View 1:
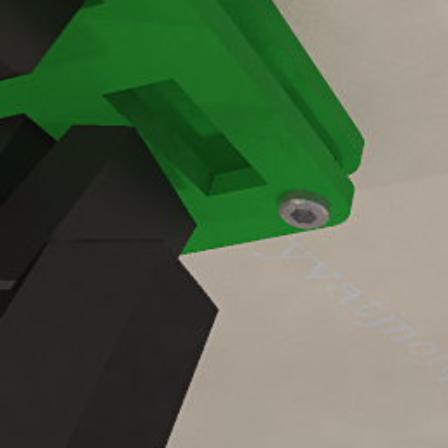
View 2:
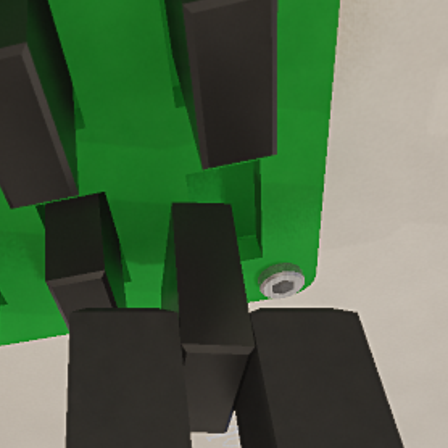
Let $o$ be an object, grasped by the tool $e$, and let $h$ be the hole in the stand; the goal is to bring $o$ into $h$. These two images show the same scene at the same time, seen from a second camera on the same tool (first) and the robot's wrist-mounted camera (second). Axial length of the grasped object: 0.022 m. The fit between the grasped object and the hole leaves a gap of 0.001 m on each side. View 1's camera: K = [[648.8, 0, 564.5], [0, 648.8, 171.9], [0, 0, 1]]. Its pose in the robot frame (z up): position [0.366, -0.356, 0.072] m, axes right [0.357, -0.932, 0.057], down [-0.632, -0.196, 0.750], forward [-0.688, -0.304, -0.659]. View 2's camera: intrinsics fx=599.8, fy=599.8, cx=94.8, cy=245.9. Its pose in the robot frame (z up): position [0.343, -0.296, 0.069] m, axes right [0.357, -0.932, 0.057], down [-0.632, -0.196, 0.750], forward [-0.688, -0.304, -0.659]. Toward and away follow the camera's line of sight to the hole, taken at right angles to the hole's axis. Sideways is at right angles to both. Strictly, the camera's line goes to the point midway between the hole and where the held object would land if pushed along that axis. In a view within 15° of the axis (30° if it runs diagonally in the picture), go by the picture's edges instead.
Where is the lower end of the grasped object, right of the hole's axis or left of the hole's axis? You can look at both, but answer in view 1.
left

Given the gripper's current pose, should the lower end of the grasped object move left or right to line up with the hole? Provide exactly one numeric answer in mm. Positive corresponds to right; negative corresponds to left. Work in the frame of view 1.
3.4

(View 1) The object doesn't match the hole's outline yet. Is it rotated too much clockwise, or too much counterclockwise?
It's rotated too much clockwise.

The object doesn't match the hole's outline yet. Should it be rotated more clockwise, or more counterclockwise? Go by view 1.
It should be rotated more counterclockwise.

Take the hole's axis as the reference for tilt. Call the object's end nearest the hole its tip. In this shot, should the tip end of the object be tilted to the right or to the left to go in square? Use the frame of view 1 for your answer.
It should be tilted to the left.

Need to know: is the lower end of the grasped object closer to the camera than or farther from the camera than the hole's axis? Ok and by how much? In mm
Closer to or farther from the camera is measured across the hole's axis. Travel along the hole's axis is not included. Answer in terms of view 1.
4.1 mm farther
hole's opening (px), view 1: (191, 143)
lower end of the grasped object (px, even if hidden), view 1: (142, 175)
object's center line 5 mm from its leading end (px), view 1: (120, 206)
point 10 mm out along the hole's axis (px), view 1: (163, 206)
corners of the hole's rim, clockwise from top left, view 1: (101, 94), (173, 78), (268, 184), (207, 196)
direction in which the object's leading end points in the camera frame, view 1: [0.05, -0.71, 0.70]
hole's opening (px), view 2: (227, 219)
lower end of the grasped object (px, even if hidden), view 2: (192, 248)
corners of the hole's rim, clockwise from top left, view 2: (185, 174), (260, 159), (262, 257), (199, 269)
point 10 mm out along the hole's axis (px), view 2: (243, 277)
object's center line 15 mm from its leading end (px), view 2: (201, 343)
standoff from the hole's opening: 3.9 mm
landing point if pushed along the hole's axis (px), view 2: (188, 227)
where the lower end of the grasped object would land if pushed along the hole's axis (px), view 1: (153, 151)
